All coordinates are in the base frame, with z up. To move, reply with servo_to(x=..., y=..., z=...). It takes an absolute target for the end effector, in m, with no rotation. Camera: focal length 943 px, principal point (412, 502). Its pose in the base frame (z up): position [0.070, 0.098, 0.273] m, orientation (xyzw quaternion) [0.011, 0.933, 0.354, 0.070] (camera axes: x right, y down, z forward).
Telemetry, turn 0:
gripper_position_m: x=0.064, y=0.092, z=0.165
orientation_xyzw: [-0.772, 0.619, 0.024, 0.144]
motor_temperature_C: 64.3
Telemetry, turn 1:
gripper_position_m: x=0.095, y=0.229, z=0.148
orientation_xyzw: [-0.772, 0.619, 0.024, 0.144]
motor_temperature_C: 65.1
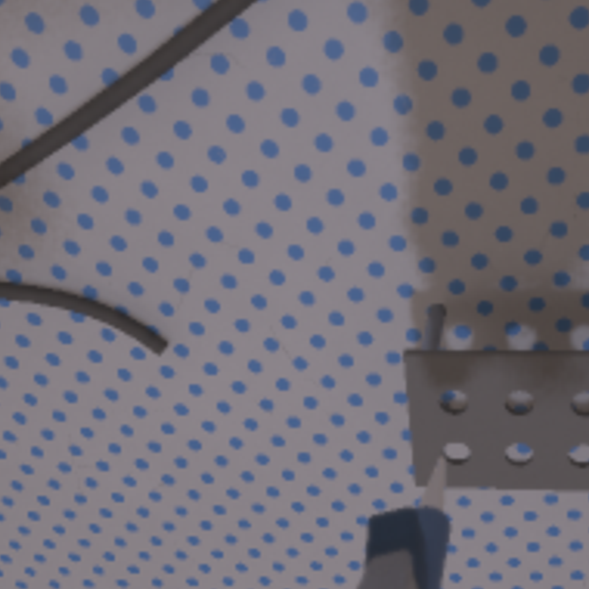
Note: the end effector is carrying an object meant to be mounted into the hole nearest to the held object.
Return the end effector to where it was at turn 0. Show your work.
Now at x=0.095, y=0.229, z=0.148
Move by x=-0.031, y=-0.137, z=0.017
x: 0.095 - 0.031 = 0.064
y: 0.229 - 0.137 = 0.092
z: 0.148 + 0.017 = 0.165
Answer: servo_to(x=0.064, y=0.092, z=0.165)
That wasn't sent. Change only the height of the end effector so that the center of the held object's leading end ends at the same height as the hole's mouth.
servo_to(x=0.095, y=0.229, z=0.117)
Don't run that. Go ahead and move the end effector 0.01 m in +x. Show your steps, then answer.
Now at x=0.095, y=0.229, z=0.148
Move by x=0.010, y=0.000, z=0.000
x: 0.095 + 0.010 = 0.105
y: 0.229 + 0.000 = 0.229
z: 0.148 + 0.000 = 0.148
Answer: servo_to(x=0.105, y=0.229, z=0.148)
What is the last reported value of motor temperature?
65.1 C
